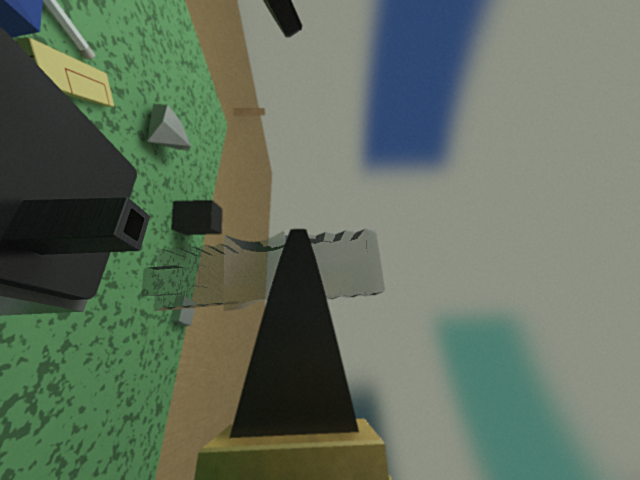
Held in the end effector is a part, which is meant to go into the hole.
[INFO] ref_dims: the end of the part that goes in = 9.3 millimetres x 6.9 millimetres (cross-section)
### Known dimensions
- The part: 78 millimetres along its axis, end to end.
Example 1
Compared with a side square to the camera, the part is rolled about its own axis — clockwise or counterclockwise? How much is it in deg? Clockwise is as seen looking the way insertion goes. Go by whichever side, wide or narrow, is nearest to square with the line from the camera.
Clockwise, 7°
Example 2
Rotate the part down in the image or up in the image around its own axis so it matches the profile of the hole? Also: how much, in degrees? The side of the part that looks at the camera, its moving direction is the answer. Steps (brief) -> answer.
Across its leading end, its midline runs from (147, 295) to (149, 269)
Matched to the hole, that would run from (146, 295) to (151, 270)
So it's rolled about 11° down in the image
Answer: Up, 11°
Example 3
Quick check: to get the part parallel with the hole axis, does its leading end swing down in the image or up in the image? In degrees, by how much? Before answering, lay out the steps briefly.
Leading end at (148, 282)
50 mm back along its center line: (295, 269)
If it were straight, that would be at (295, 275)
The difference has a component of 5.8 px up in the image
At about 2.84 px/mm, that's 5.8 / 2.84 = 2.0 mm
Its back end leans asin(2.0 / 50) = 2° that way, so its leading end points down in the image
Answer: Up, 2°
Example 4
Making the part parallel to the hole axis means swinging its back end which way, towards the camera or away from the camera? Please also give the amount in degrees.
Towards, 1°
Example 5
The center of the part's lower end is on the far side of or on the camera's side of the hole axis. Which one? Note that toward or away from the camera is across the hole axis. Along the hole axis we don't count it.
Camera's side
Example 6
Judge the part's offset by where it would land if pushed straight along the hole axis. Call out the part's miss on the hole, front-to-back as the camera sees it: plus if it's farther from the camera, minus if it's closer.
-7.5 mm
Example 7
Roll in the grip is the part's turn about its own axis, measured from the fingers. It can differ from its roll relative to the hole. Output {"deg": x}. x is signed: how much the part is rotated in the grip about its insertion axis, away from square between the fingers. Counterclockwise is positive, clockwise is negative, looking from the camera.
{"deg": 11}
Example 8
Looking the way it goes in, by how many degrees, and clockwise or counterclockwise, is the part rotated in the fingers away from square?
It's rotated 11° counterclockwise away from square.
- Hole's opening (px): (134, 224)
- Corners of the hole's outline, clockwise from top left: (131, 207), (144, 218), (137, 241), (122, 232)
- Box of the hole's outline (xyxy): [122, 207, 144, 241]
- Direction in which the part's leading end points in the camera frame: [-1.00, 0.08, -0.06]
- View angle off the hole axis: 55°
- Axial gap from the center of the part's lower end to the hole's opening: 9.5 mm
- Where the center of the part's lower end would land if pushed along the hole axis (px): (119, 283)
